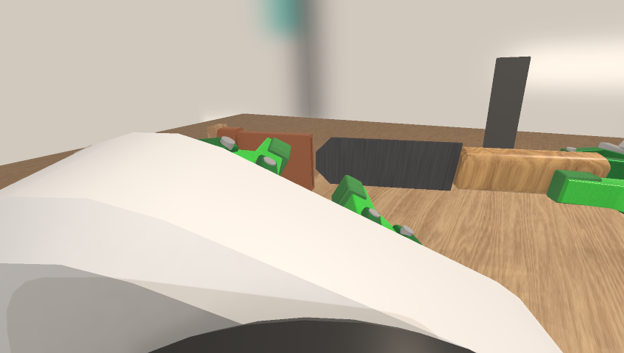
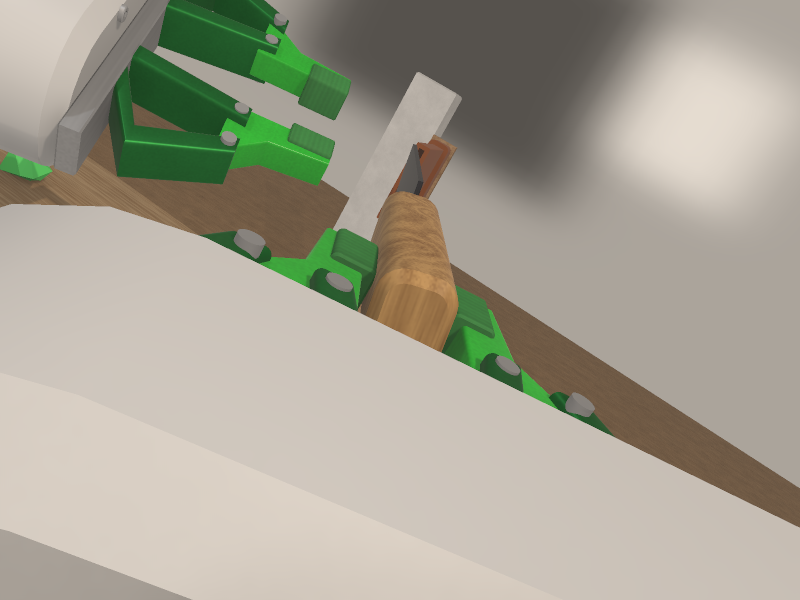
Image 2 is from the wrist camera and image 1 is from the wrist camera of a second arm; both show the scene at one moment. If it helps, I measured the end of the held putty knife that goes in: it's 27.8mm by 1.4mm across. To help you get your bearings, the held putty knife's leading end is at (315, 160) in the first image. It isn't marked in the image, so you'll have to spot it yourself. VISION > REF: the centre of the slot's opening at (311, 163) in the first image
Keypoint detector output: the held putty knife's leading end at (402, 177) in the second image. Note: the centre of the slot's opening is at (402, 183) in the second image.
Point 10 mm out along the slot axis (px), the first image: (329, 164)
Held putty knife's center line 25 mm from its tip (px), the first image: (362, 162)
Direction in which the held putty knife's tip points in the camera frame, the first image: [-0.99, -0.06, 0.12]
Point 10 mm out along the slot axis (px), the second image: (398, 184)
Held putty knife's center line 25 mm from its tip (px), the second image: (402, 192)
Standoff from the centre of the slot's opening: 2.7 mm
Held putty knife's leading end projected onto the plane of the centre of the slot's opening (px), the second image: (403, 177)
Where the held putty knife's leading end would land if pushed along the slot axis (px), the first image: (311, 160)
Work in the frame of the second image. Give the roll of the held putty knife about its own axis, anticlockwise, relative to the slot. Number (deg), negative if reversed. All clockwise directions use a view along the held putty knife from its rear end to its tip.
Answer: +10
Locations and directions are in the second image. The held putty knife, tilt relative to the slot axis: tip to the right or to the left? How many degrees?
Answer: 10° left
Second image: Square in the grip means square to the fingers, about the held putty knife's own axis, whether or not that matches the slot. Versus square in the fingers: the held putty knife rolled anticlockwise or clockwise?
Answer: Anticlockwise
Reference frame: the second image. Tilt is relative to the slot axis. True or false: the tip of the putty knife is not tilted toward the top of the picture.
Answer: False
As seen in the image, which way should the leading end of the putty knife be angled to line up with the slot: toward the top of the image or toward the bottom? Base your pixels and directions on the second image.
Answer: bottom
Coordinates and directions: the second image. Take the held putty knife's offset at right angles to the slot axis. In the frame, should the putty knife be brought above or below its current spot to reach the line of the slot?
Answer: Below
